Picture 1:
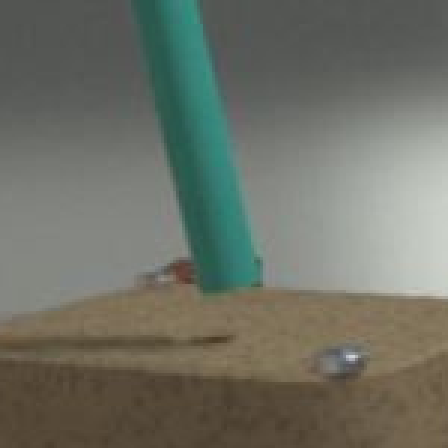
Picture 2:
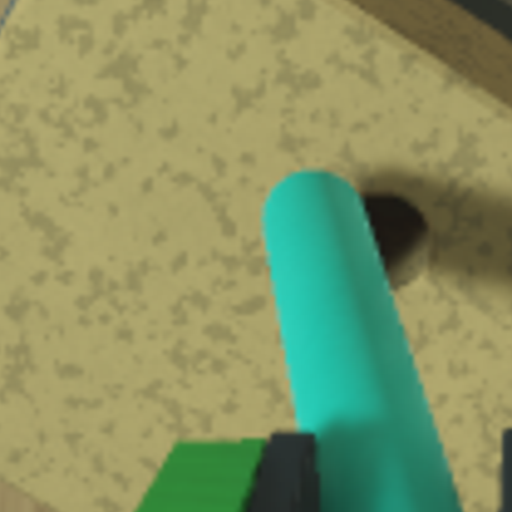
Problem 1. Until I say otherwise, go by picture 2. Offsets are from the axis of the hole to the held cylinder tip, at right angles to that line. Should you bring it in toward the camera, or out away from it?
Out away from it
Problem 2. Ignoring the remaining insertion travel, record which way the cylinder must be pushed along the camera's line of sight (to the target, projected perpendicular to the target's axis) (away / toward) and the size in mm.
Away, 2.9 mm
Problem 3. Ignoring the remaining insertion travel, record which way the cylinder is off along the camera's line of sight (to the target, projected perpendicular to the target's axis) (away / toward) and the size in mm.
Toward, 2.9 mm
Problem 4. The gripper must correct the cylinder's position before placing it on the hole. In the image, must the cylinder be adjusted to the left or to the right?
To the right
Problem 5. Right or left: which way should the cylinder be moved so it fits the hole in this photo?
right
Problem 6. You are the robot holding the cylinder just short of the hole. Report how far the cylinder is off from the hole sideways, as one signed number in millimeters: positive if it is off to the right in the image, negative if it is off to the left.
-5.6 mm
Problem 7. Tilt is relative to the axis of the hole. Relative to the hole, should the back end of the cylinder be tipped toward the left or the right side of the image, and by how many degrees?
Toward the left side, 9 degrees
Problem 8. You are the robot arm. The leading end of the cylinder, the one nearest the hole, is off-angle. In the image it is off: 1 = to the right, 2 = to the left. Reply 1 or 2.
2
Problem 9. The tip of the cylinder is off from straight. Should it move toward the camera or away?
toward
